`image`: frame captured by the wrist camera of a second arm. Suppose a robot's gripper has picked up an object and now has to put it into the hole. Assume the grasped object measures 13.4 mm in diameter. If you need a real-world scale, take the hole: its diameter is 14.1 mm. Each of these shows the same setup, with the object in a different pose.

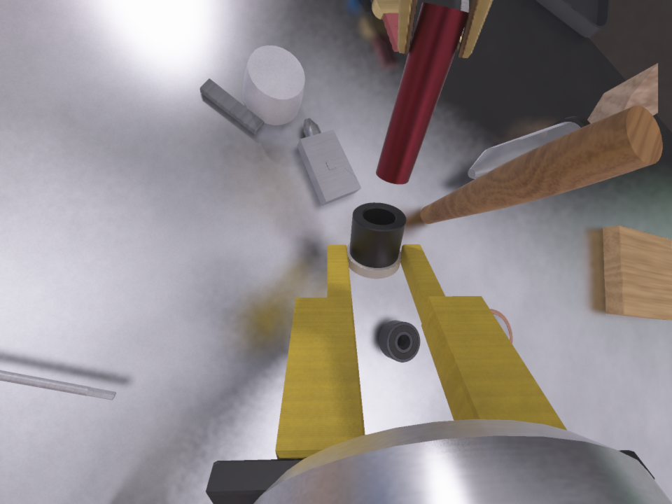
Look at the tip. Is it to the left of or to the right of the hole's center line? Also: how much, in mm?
right, 2.6 mm

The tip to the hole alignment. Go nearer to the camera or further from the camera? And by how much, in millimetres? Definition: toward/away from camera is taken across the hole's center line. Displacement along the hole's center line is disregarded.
further, 0.1 mm

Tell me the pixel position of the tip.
[392, 175]

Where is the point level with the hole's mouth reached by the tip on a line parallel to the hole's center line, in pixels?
[385, 216]

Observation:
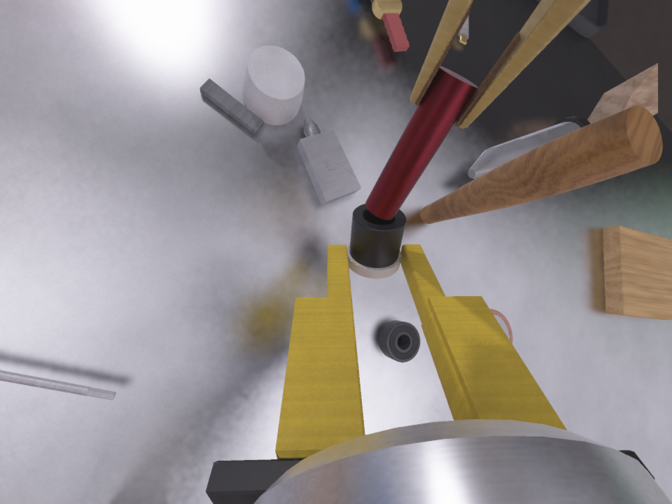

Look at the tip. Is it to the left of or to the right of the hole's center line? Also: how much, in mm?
left, 0.1 mm

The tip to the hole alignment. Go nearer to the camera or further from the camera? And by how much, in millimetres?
further, 4.1 mm

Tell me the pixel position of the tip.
[380, 208]

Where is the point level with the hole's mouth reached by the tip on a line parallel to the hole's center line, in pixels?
[378, 220]

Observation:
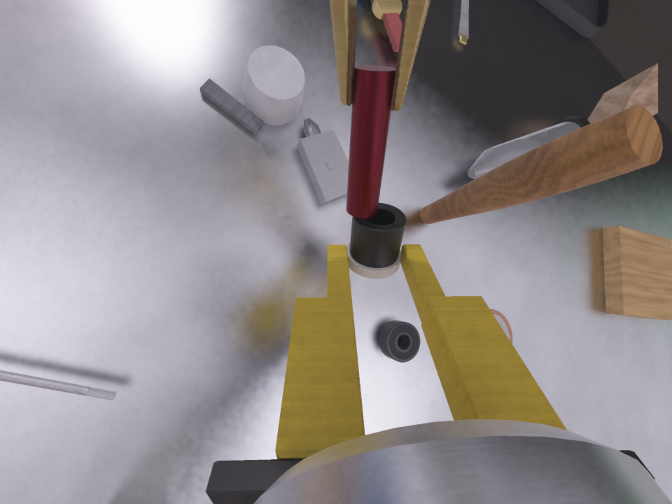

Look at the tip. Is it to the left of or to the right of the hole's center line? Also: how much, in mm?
left, 7.9 mm

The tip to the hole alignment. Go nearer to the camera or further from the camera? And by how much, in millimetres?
further, 2.0 mm

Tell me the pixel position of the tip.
[361, 209]

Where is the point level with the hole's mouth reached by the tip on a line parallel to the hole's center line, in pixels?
[361, 215]
